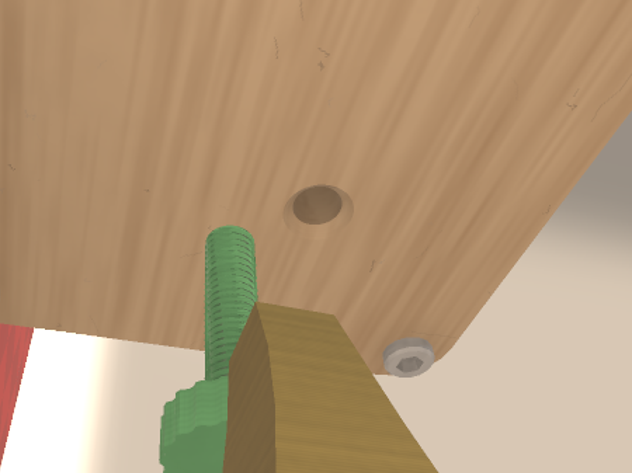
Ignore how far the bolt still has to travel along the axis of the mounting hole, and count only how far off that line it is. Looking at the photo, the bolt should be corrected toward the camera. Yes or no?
No
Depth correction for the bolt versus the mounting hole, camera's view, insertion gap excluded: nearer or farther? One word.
farther
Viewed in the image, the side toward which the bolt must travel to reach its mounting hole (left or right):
Right
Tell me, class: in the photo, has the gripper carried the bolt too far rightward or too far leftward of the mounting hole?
It has carried it too far leftward.
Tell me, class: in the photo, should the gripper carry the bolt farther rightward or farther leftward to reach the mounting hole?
It should carry it farther rightward.
